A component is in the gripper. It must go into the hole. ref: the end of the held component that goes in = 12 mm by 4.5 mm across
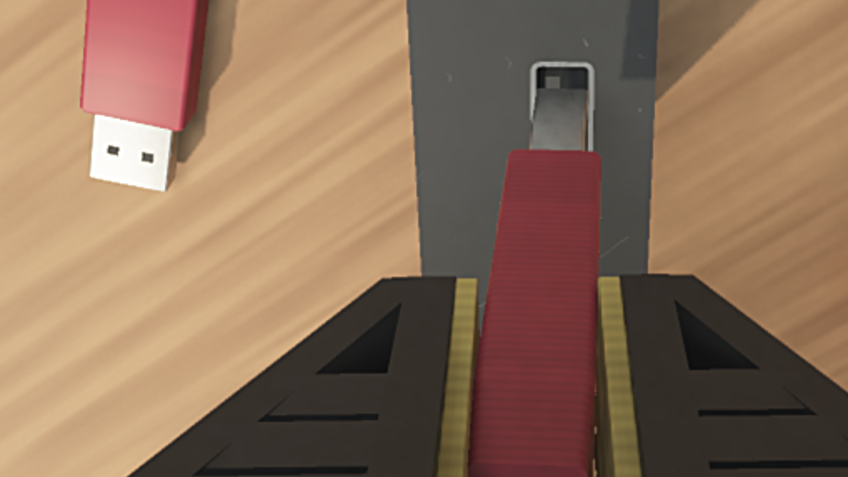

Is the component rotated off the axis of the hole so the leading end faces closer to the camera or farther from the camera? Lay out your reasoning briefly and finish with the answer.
Leading end at (561, 145)
30 mm back along its center line: (541, 397)
If it were straight, that would be at (552, 372)
The difference has a component of 26.4 px farther from the camera
At about 12.17 px/mm, that's 26.4 / 12.17 = 2.2 mm
Its rear end leans asin(2.2 / 30) = 4° that way, so its leading end points closer to the camera
Answer: closer

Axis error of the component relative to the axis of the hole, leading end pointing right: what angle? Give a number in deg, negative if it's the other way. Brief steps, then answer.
Leading end at (561, 145)
30 mm back along its center line: (541, 397)
If it were straight, that would be at (552, 372)
The difference has a component of 10.7 px left
At about 15.35 px/mm, that's 10.7 / 15.35 = 0.7 mm
Its rear end leans asin(0.7 / 30) = 1° that way, so its leading end points right
Answer: +1

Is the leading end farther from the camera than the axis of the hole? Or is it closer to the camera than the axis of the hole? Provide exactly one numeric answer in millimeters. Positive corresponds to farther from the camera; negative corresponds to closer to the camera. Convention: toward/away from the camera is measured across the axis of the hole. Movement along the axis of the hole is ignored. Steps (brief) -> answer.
Leading end at (561, 145), hole at (562, 126)
Gap along the axis ≈ 6.6 mm
Pushed straight in, it lands at (563, 111)
Its miss has a component of 15.0 px closer to the camera
Scale that way ≈ 9.43 px/mm
Offset = 15.0 / 9.43 = 1.6 mm
Answer: -1.6
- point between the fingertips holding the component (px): (538, 373)
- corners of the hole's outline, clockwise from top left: (535, 65), (589, 66), (587, 183), (536, 182)
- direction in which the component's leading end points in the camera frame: [0.04, -0.47, 0.88]
